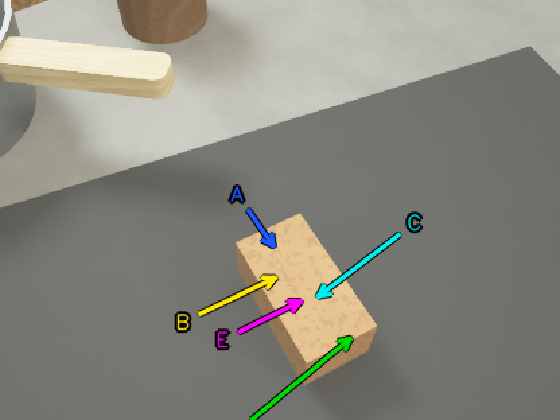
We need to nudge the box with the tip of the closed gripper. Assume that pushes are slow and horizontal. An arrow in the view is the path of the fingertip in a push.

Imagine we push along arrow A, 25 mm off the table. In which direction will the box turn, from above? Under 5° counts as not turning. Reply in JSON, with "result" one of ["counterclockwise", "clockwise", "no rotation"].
{"result": "no rotation"}
